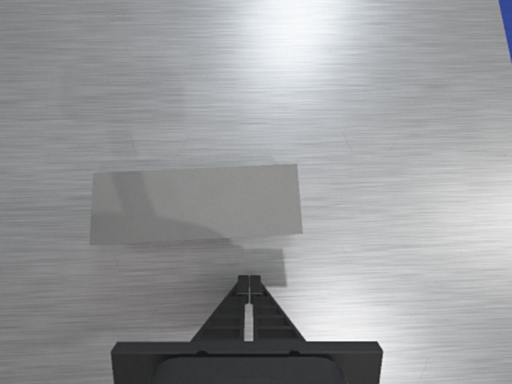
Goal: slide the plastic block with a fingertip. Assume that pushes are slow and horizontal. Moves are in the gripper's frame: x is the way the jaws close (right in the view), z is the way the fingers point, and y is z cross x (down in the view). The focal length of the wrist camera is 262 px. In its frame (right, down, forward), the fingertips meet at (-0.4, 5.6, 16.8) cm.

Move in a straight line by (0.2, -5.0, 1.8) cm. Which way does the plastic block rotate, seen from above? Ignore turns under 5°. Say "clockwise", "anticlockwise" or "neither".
anticlockwise

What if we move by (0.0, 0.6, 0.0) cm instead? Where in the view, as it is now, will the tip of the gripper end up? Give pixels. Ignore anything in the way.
(249, 288)

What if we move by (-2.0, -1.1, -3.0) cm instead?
(211, 290)

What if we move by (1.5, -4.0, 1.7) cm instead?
(272, 212)
